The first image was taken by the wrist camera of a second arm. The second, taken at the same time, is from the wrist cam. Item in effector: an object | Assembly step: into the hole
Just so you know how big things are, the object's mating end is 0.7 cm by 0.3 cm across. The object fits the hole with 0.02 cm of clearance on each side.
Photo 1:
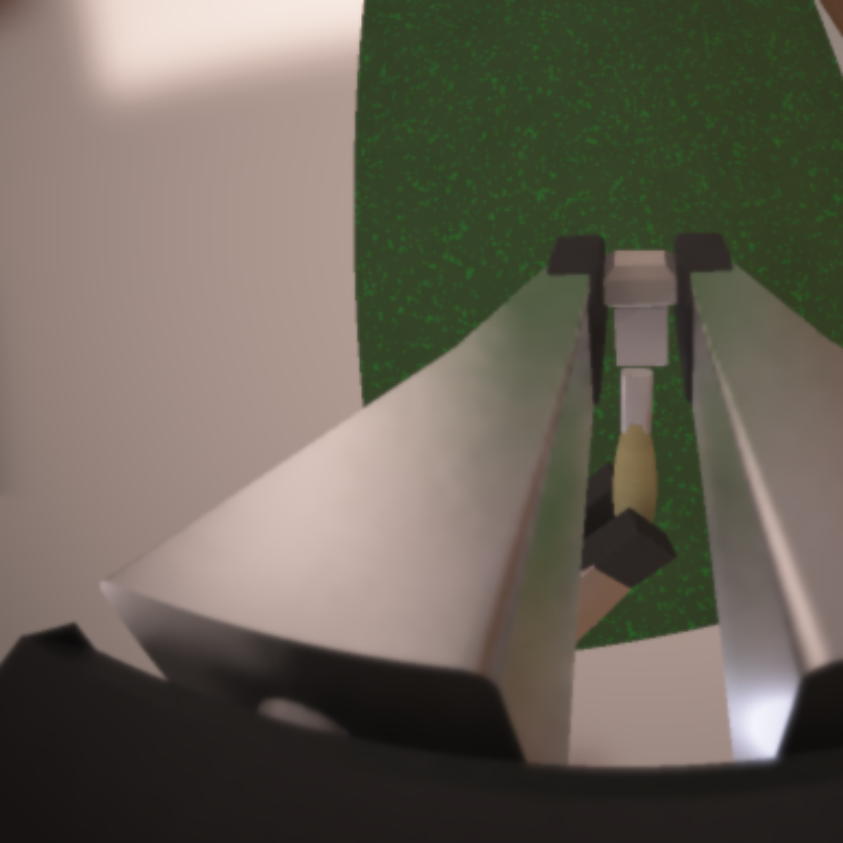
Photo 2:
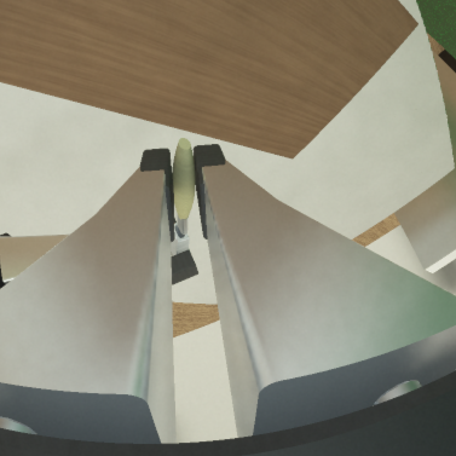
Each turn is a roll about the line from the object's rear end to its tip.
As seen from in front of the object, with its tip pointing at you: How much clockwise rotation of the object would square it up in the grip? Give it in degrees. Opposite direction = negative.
-23
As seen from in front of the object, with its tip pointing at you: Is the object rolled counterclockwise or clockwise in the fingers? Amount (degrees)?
clockwise, 23°
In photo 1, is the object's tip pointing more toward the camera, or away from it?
toward
